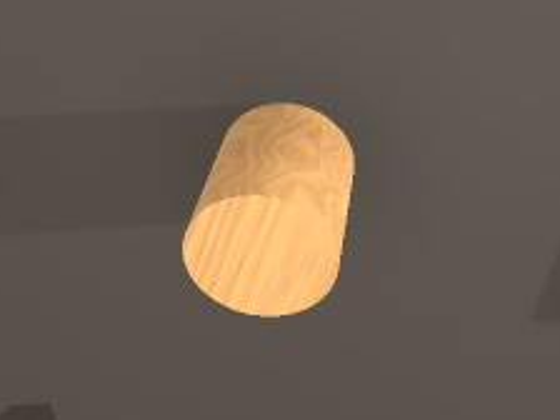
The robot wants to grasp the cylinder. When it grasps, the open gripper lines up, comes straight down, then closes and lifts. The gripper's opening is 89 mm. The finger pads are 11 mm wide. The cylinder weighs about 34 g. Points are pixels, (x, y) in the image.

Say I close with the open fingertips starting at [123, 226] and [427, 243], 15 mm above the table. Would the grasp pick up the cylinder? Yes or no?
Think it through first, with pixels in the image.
Way in: clear.
The fingers overlap it by 31 mm from their tips.
Width at the pads: 37 mm
Once gripped, the pads press on it about 5° from head-on.
Weight: about 34 g
Center of mass: [276, 206], 16 mm horizontally from the middle of where it's gripped
The pads can hold that.
Answer: Yes
